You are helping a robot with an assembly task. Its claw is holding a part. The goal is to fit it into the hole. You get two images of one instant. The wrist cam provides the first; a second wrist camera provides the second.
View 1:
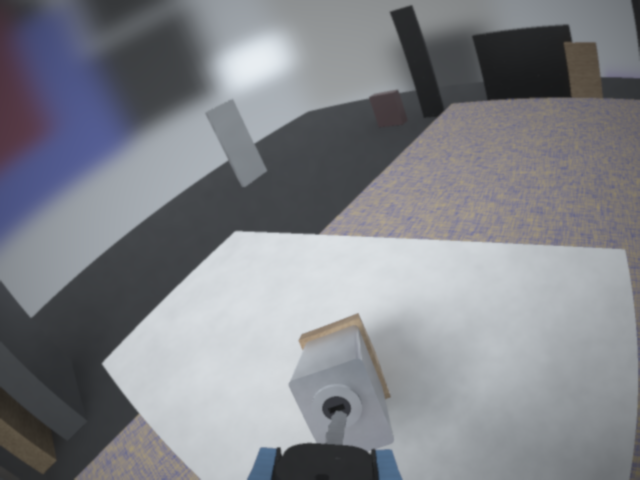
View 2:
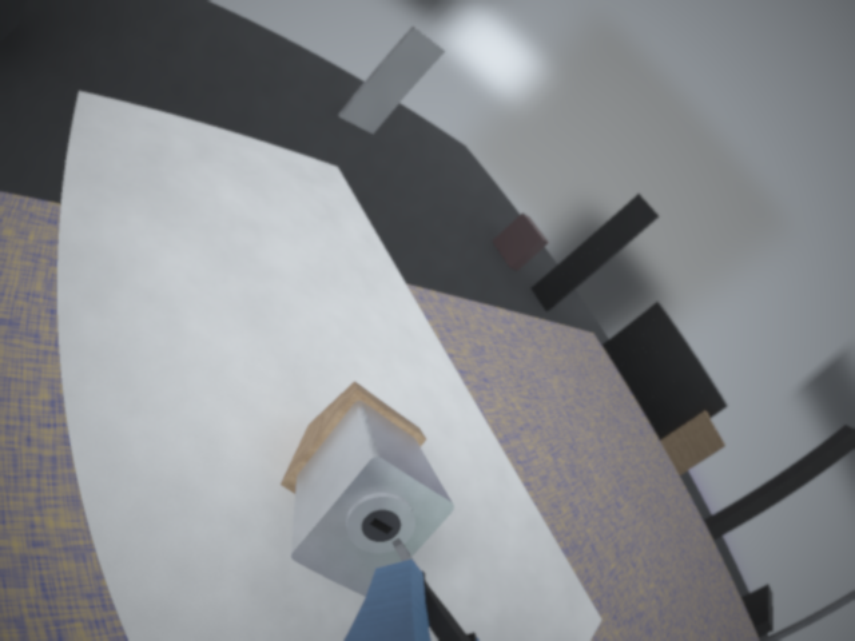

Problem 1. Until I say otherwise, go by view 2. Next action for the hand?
Tilt the part's rear end 6 degrees left and 5 degrees to the far side, pivoting on its tip. Turn it 23 degrees counterclockwise, as seen from its rear end. Shift the part 3.3 mm left. Then push it straight in.
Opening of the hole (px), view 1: x=336, y=408
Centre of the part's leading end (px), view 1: x=338, y=414
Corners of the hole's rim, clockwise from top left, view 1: x=327, y=408, x=343, y=403, x=345, y=408, x=329, y=413
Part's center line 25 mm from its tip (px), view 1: x=332, y=440
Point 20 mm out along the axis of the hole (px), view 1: x=334, y=432
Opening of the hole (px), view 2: x=381, y=526
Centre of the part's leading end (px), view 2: x=397, y=542
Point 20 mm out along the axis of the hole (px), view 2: x=391, y=562
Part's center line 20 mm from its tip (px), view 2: x=416, y=575
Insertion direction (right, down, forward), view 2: [-0.23, -0.11, 0.97]
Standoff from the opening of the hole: 10.5 mm
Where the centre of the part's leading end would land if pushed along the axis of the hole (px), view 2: x=391, y=524
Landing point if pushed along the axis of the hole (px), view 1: x=339, y=402
